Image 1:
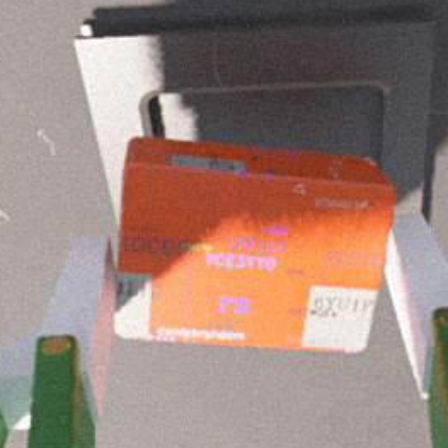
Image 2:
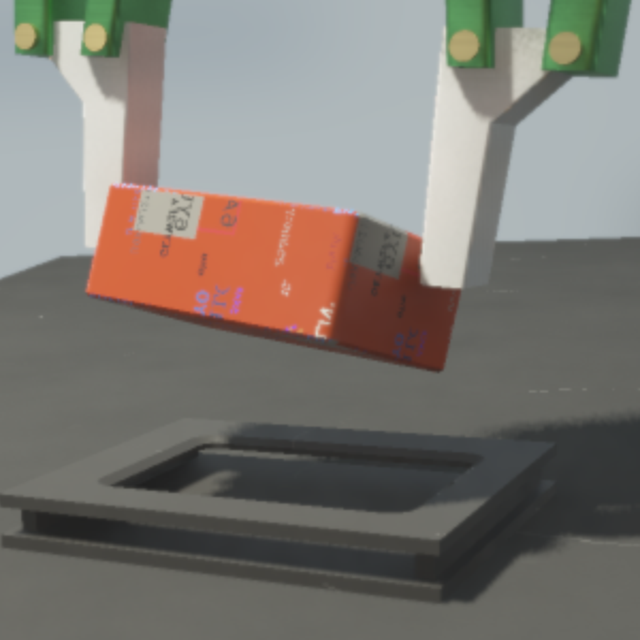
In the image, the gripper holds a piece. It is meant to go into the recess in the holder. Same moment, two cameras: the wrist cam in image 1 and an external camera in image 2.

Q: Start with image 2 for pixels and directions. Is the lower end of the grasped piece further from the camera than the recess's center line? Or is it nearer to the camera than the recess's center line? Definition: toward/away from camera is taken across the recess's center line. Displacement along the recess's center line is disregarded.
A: further
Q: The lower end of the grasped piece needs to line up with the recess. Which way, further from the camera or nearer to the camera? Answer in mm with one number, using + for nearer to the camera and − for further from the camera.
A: 1.2
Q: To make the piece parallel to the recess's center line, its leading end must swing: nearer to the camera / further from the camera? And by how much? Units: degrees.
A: further, 10.2°
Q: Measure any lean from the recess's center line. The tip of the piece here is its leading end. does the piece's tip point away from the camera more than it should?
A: no
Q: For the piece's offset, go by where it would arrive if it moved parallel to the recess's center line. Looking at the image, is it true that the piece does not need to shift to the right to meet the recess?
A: No
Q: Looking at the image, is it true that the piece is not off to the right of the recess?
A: Yes
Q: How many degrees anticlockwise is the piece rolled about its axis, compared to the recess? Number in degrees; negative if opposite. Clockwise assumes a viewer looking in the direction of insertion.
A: -11.6
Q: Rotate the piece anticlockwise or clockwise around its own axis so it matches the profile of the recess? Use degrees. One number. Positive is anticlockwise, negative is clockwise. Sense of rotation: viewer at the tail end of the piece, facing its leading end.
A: 11.6
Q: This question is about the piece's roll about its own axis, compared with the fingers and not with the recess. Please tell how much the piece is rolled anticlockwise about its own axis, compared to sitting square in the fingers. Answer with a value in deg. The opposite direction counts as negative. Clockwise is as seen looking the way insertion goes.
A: -10.6
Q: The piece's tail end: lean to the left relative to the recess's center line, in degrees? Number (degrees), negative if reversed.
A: -14.5
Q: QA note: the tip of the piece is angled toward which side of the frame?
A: Left
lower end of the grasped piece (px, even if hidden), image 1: [245, 228]
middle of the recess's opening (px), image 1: [268, 165]
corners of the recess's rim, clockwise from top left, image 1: [144, 98], [385, 86], [379, 225], [169, 232]
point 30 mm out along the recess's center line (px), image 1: [264, 242]
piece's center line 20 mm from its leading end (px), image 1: [253, 264]
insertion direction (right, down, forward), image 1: [0.04, -0.69, 0.73]
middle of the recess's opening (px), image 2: [292, 469]
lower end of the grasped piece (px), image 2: [261, 334]
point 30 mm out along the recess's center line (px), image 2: [286, 296]
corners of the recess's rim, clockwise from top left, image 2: [101, 482], [205, 436], [478, 456], [402, 511]
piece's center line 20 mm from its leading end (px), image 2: [286, 220]
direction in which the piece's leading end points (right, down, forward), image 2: [-0.22, 0.98, 0.02]
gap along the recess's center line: 23.6 mm
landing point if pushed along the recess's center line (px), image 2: [266, 468]
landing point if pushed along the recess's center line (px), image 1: [250, 168]
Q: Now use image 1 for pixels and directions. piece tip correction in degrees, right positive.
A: 6.6
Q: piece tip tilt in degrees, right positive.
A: -6.6
